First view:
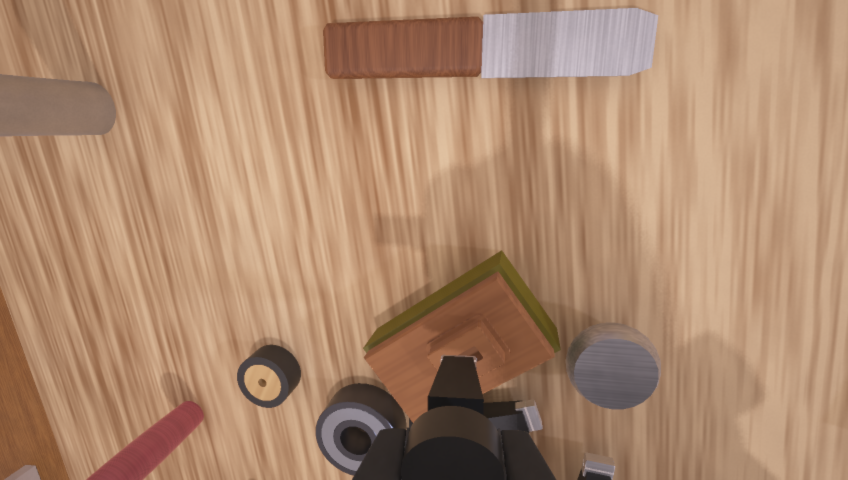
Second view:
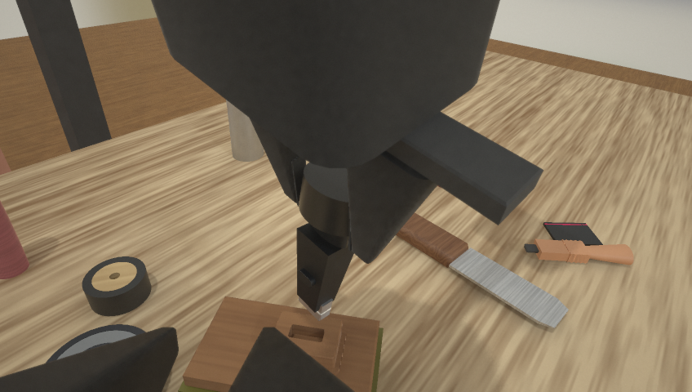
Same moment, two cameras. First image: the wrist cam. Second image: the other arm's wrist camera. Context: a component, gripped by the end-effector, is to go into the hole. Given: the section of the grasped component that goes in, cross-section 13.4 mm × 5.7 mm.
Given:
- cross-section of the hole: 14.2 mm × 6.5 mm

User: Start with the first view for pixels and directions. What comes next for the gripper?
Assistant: Tilt the component's rear end 5 deg left and 6 deg to the far side, pivoting on its tip. Roll it 36 deg counterclockwise, as seen from its rear end. Move the component 2.3 mm right and 4.5 mm to the far side. Then slide it straight in.

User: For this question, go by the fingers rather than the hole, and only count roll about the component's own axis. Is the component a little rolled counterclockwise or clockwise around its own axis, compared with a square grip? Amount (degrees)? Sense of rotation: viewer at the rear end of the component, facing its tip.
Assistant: 1 deg clockwise
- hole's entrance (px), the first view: [465, 359]
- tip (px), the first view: [458, 361]
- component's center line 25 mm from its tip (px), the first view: [456, 395]
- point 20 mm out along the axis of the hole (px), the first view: [458, 387]
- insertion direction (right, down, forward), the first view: [0.21, -0.25, 0.95]
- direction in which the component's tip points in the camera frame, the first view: [0.10, -0.17, 0.98]
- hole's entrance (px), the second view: [306, 333]
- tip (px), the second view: [313, 307]
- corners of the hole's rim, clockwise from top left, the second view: [291, 324], [325, 329], [321, 342], [287, 336]
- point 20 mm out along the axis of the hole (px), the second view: [306, 299]
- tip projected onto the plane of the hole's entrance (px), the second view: [313, 324]
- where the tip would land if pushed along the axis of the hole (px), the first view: [462, 348]

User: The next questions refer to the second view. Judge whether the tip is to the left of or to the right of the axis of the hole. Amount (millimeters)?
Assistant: 2.9 mm right

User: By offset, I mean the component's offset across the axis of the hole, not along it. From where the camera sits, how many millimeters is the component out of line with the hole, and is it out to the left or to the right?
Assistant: 2.9 mm, to the right

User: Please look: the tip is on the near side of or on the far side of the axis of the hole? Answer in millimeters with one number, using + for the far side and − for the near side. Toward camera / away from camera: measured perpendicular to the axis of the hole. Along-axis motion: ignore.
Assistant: 4.2

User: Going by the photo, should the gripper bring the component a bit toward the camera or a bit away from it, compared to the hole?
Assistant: A bit toward the camera, 4.2 mm.
